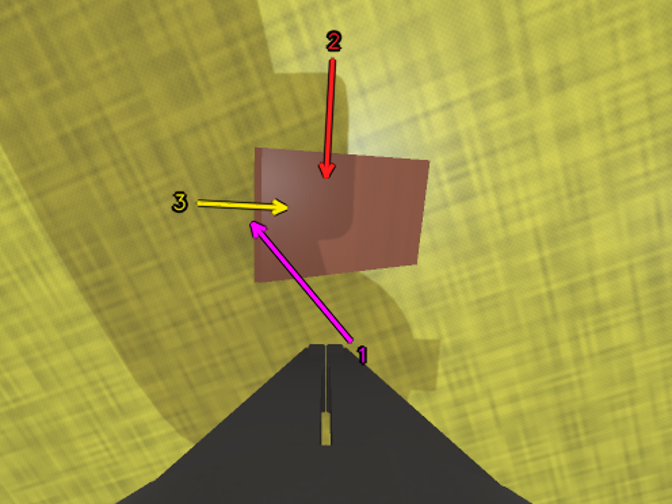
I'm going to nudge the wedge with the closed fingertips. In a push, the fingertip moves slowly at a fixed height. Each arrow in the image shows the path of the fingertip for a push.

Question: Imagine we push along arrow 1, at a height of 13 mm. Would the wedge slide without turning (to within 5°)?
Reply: No
